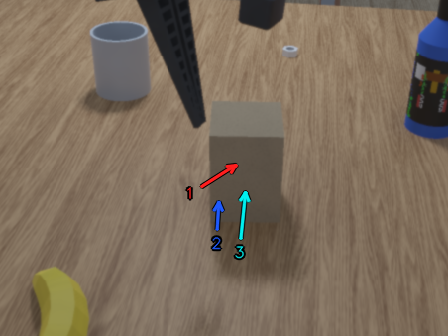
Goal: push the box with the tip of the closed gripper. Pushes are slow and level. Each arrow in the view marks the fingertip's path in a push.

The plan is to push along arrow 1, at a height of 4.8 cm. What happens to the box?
It slides, and turns clockwise by about 5° (seen from above).
